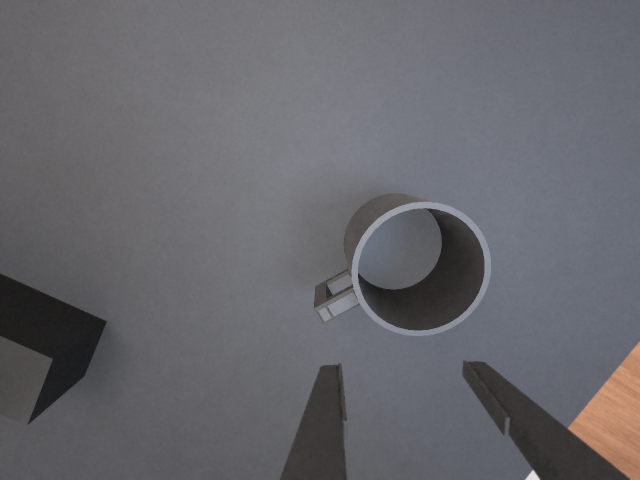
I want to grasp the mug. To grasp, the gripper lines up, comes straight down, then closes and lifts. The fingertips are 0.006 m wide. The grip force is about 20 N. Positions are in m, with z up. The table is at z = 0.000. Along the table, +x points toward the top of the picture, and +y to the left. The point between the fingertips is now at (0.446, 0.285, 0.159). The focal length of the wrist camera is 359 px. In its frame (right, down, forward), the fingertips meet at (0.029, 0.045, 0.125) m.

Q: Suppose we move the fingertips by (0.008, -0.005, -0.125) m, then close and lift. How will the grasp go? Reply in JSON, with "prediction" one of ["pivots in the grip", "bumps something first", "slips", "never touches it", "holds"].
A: {"prediction": "holds"}
